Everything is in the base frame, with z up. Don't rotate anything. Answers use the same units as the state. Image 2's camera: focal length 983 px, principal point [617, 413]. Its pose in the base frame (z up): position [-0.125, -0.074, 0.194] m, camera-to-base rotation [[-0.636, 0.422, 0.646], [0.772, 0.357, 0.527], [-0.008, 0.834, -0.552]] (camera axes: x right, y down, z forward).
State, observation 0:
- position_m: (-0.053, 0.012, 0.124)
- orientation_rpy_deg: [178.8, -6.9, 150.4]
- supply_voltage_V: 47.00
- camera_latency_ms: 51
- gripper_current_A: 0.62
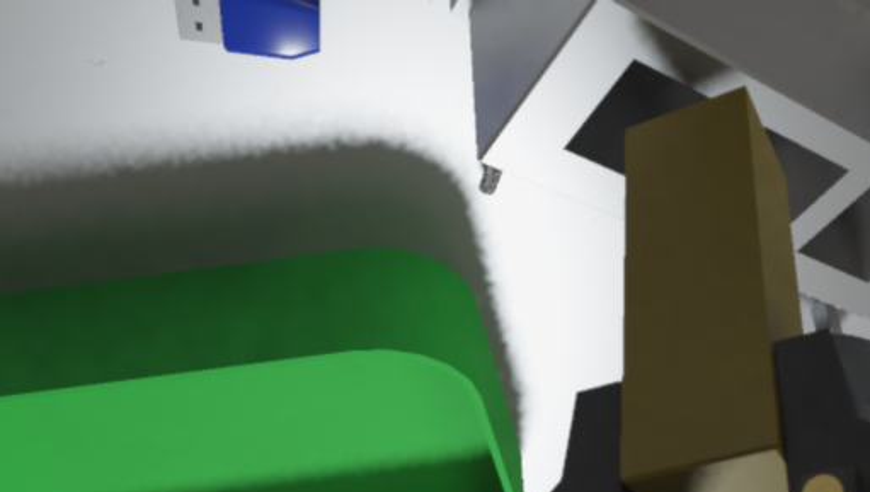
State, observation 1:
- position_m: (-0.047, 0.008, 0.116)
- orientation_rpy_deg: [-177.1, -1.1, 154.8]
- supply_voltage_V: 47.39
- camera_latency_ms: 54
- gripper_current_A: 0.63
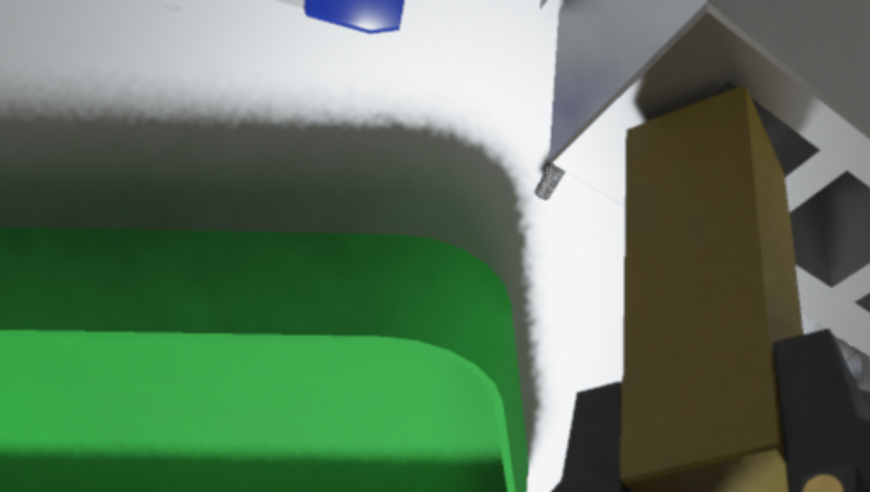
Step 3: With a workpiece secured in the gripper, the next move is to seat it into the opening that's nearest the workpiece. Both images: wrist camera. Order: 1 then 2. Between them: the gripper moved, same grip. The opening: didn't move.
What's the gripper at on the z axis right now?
0.116
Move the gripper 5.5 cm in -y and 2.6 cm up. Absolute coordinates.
(-0.047, -0.047, 0.142)
